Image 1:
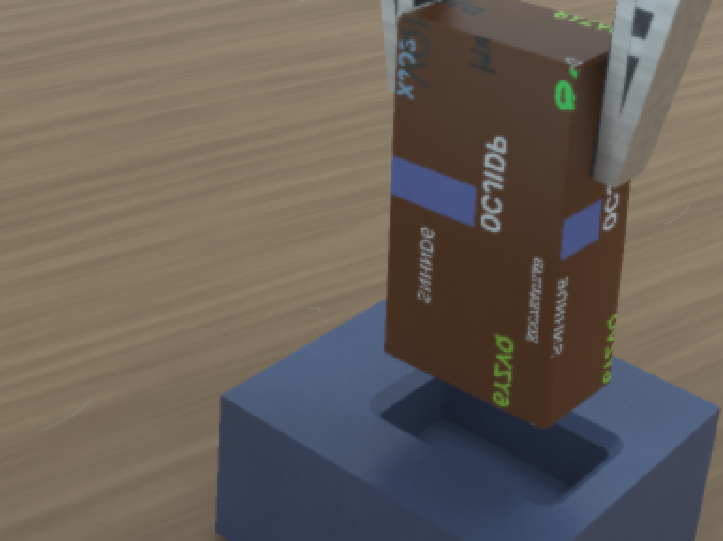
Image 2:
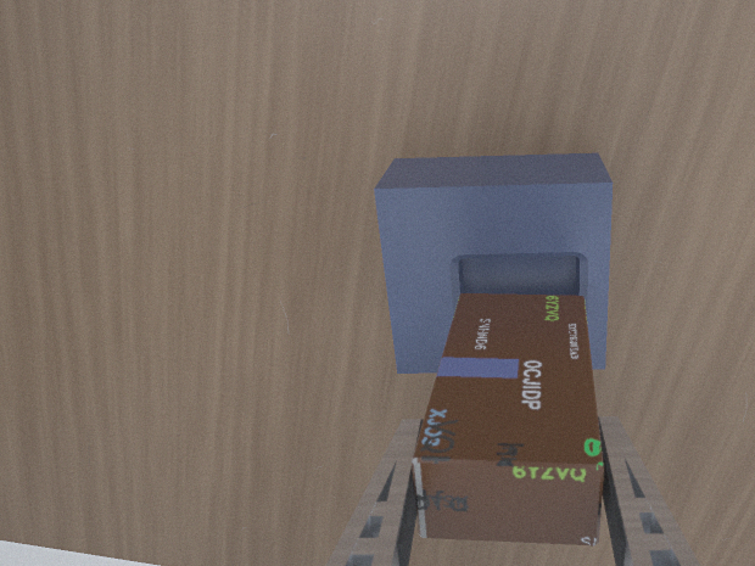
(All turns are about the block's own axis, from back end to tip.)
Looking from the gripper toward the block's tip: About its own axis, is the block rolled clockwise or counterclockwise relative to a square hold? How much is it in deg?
0°
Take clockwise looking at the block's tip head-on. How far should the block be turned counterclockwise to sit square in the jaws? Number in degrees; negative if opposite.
0
